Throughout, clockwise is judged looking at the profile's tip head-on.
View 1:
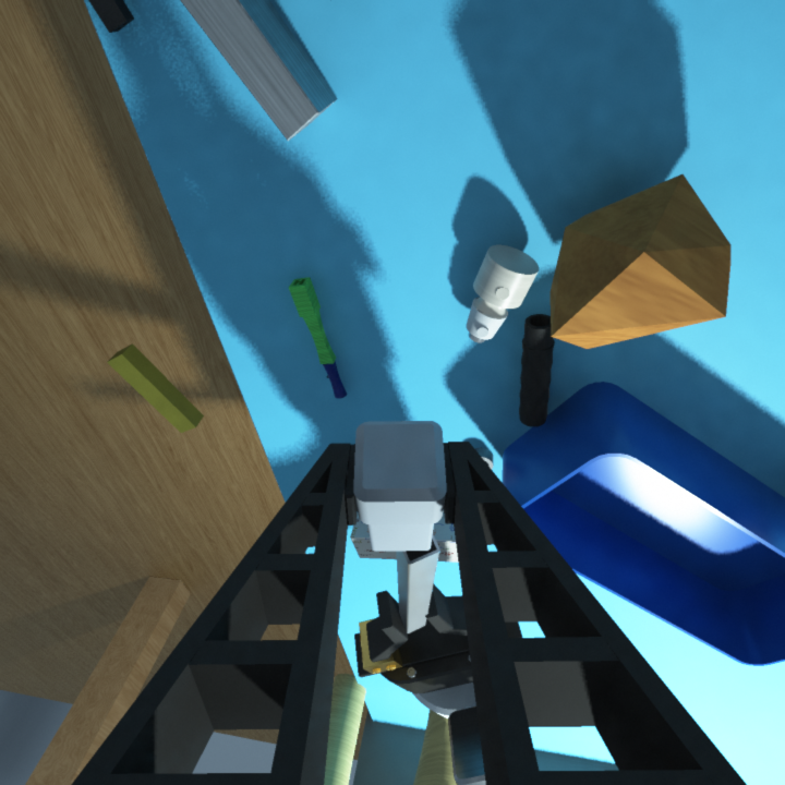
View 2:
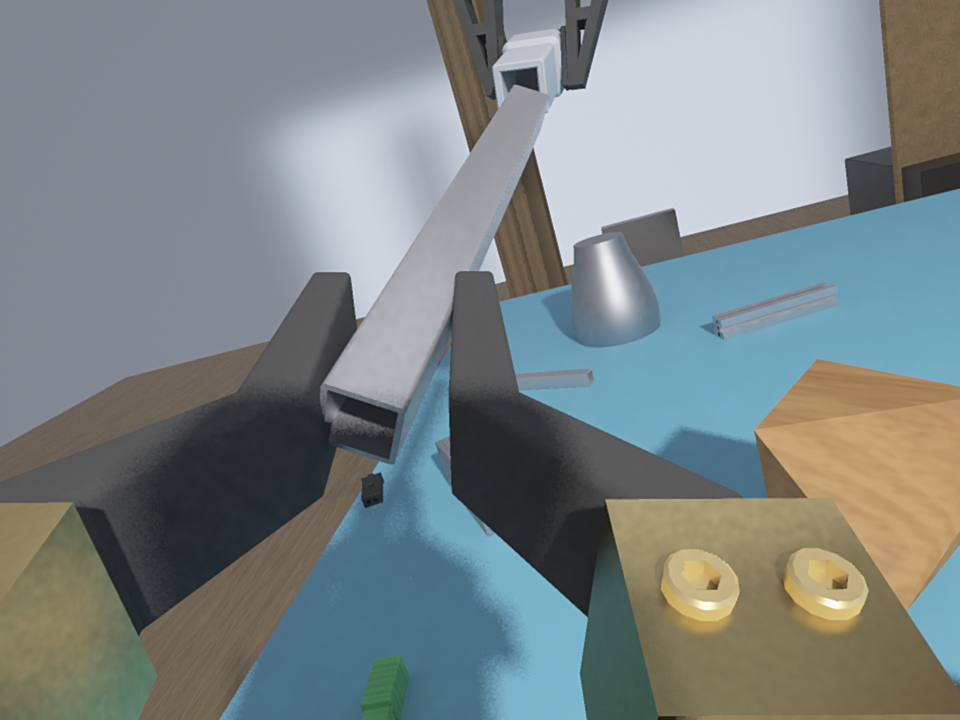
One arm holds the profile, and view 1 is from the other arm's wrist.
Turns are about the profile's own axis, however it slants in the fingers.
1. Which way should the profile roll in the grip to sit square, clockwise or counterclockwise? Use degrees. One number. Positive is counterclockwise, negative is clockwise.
-13

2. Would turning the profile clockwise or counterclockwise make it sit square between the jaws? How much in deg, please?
13° clockwise
